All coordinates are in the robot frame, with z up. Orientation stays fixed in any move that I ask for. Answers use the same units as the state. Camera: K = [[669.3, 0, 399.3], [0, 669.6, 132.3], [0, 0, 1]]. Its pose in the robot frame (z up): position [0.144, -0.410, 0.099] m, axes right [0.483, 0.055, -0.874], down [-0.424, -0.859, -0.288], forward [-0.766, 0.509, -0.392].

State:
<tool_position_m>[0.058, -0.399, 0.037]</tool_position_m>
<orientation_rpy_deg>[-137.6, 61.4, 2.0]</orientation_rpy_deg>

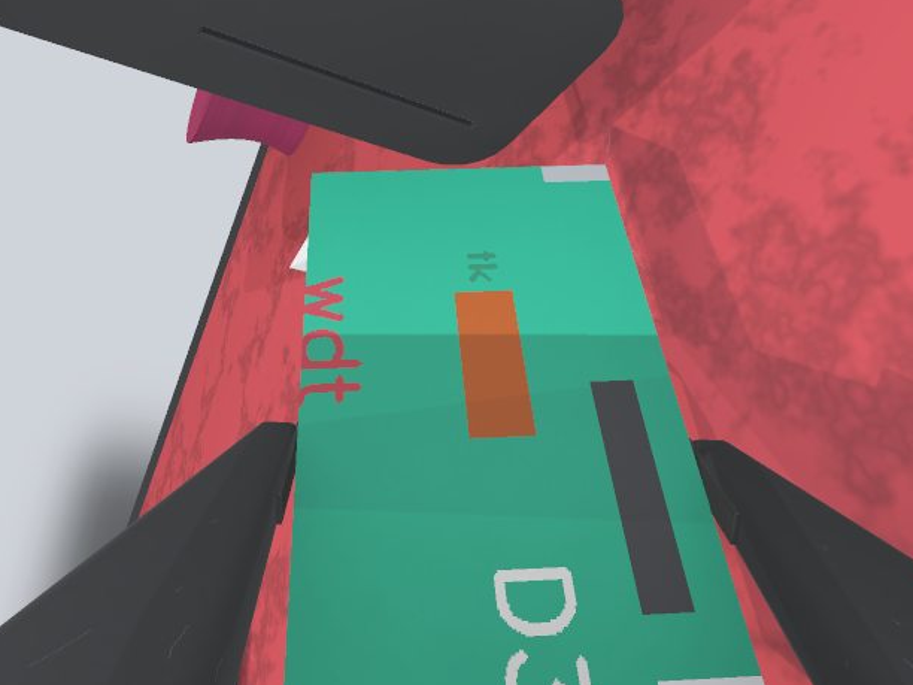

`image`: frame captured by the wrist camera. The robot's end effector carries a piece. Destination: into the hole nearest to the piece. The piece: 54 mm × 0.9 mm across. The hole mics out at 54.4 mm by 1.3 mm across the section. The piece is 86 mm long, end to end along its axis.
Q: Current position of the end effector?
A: [0.058, -0.399, 0.037]
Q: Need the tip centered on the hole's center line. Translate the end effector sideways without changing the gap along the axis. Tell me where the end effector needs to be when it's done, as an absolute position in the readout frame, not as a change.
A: [0.058, -0.399, 0.060]
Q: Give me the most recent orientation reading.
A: [-137.6, 61.4, 2.0]
